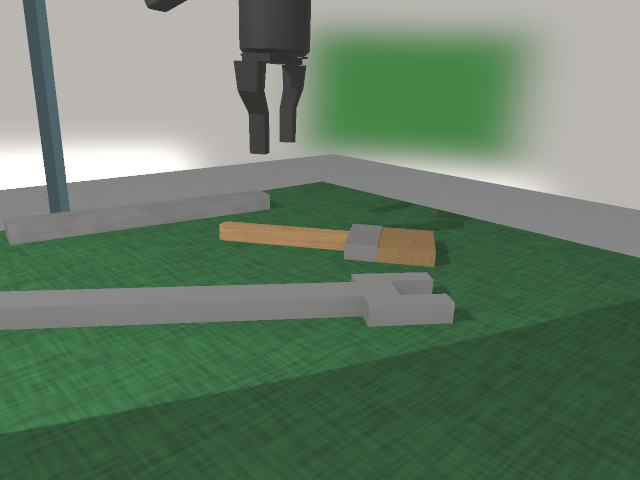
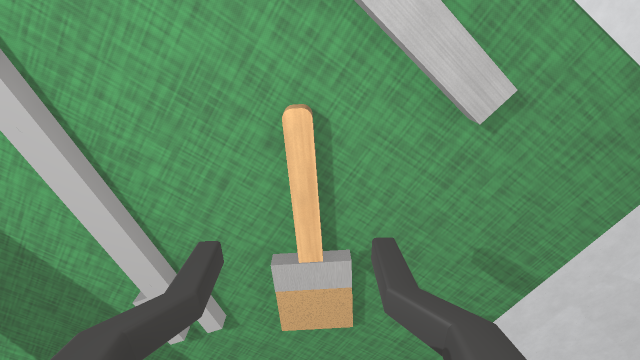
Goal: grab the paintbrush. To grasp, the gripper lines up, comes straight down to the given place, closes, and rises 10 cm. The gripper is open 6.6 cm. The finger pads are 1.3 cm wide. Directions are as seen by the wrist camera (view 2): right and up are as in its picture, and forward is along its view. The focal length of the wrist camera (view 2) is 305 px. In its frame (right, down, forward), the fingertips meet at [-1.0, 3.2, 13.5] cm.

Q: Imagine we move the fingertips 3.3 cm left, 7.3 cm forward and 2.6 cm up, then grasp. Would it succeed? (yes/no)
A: no

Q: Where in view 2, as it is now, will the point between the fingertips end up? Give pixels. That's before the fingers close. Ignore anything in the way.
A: [257, 188]

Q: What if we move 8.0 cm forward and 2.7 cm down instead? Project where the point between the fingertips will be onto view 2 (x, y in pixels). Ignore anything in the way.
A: [305, 263]

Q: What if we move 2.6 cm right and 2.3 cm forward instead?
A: [350, 240]

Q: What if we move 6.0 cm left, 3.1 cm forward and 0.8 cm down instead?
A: [191, 252]

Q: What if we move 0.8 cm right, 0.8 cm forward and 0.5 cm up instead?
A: [315, 235]

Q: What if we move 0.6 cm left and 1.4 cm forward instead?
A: [286, 244]

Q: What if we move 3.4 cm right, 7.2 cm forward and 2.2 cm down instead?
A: [355, 259]
